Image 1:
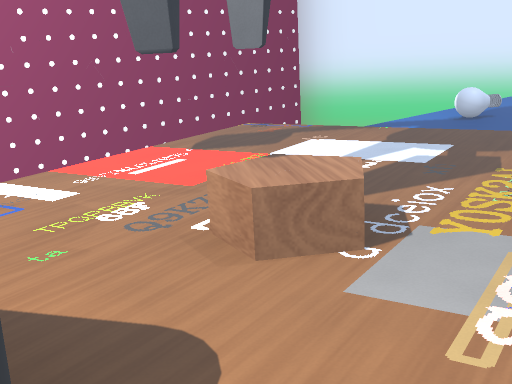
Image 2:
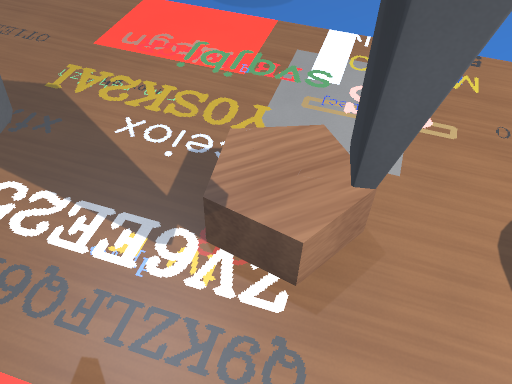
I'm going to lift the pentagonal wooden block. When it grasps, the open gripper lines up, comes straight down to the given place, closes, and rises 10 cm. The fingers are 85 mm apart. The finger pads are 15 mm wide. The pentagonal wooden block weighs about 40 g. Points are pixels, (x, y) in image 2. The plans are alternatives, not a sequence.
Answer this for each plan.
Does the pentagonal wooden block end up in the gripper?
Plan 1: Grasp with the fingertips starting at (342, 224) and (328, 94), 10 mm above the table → No.
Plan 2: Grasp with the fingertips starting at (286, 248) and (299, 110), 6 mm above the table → No.
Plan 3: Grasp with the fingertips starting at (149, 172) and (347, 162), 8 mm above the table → Yes.
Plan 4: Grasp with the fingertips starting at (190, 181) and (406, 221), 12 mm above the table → Yes.
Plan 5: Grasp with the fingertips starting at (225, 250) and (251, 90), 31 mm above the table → No.
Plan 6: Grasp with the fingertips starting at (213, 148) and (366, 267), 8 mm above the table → Yes.
